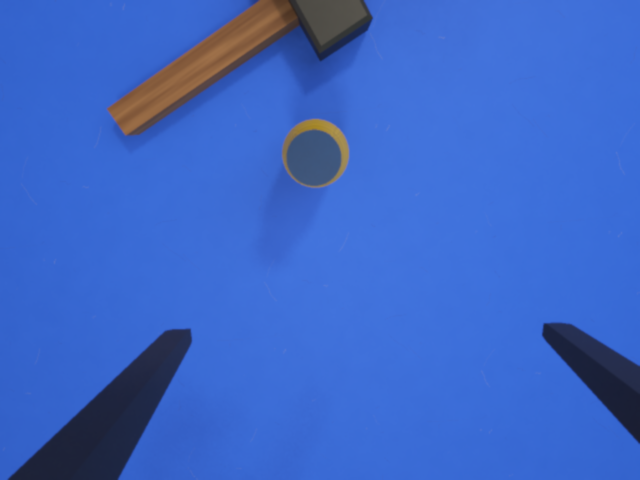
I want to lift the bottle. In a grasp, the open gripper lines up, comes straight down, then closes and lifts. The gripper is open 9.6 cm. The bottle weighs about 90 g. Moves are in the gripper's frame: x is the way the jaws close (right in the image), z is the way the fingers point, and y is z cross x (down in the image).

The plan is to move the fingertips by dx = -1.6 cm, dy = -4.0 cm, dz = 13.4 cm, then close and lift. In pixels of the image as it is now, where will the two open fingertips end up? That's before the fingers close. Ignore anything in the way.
(230, 156) and (399, 152)

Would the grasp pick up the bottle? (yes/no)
yes

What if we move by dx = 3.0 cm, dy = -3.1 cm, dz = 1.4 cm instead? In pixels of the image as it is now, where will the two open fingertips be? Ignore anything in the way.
(299, 212) and (637, 205)

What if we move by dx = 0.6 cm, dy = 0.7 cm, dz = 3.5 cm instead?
(240, 306) and (507, 301)
